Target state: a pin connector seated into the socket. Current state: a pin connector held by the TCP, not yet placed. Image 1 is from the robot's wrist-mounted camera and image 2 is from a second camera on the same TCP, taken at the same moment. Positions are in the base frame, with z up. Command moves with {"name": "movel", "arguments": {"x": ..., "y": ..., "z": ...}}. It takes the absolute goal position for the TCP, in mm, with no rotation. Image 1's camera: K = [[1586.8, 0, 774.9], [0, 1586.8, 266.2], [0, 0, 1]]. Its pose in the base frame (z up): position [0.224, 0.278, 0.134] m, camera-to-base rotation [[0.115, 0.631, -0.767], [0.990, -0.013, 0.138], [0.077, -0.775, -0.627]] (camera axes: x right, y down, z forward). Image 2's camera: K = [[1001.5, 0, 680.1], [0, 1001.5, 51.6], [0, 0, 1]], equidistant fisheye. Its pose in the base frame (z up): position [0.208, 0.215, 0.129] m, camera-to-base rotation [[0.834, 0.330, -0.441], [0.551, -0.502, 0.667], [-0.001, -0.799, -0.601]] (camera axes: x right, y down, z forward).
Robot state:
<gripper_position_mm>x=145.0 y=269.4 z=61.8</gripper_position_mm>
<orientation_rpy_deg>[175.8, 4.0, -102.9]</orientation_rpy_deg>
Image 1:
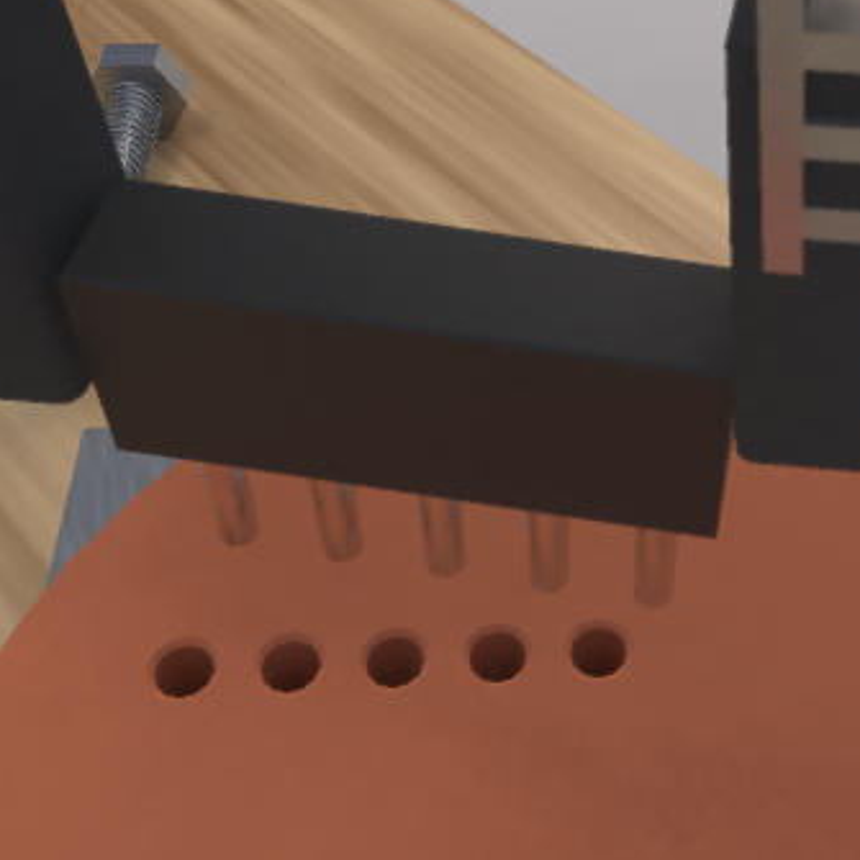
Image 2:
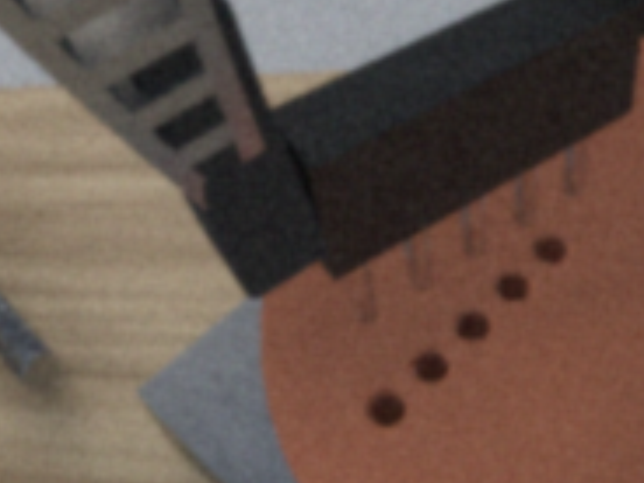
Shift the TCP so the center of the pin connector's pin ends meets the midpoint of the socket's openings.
{"name": "movel", "arguments": {"x": 146.9, "y": 265.0, "z": 52.5}}

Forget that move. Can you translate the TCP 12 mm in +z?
{"name": "movel", "arguments": {"x": 145.0, "y": 269.4, "z": 73.8}}

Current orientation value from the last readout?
[175.8, 4.0, -102.9]
